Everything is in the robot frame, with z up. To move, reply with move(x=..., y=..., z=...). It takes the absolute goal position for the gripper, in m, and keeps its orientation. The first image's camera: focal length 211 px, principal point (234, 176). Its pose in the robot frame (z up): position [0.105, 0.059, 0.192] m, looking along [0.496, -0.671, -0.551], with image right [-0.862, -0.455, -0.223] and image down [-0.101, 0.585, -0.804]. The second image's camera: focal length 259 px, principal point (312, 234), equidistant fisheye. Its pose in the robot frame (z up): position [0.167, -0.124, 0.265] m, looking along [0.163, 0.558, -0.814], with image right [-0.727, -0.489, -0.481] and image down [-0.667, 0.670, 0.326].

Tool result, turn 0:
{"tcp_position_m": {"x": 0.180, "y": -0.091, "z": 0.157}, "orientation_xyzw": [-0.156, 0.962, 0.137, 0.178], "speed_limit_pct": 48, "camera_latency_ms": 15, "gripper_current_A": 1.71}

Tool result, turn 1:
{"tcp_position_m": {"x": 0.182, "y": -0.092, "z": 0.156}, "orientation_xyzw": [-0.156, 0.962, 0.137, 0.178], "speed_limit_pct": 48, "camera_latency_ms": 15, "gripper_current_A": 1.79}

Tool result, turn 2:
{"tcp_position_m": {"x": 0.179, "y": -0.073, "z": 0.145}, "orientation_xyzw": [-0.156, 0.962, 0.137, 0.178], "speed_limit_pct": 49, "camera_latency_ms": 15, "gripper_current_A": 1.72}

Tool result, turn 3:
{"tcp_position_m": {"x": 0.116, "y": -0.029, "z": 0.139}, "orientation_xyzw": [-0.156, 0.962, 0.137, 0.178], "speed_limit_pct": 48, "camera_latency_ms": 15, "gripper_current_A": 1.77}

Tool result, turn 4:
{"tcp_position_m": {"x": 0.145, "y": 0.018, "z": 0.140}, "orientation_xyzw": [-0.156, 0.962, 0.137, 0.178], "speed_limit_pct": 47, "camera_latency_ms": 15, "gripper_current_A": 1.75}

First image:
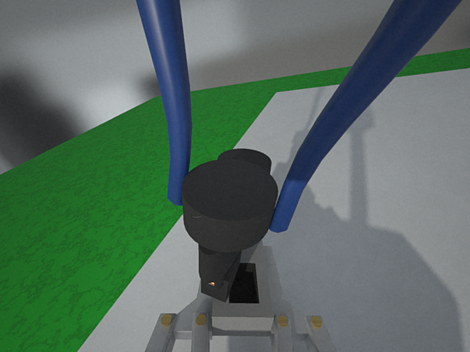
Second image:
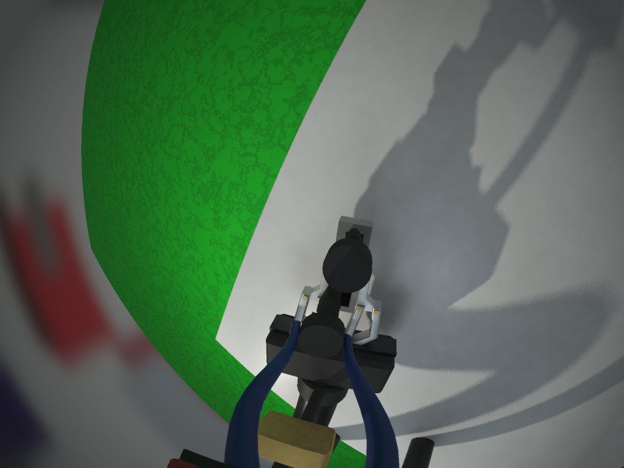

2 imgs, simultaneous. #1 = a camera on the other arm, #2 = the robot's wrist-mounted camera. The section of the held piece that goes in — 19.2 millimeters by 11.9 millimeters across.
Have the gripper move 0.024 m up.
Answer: move(x=0.145, y=0.018, z=0.164)

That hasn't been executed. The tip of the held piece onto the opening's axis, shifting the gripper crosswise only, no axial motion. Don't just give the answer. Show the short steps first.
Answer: Now at {"x": 0.145, "y": 0.018, "z": 0.140}
Move by {"x": -0.009, "y": -0.005, "z": -0.003}
x: 0.145 - 0.009 = 0.136
y: 0.018 - 0.005 = 0.013
z: 0.140 - 0.003 = 0.137
Final answer: move(x=0.136, y=0.013, z=0.137)

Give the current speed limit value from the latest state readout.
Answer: 47%
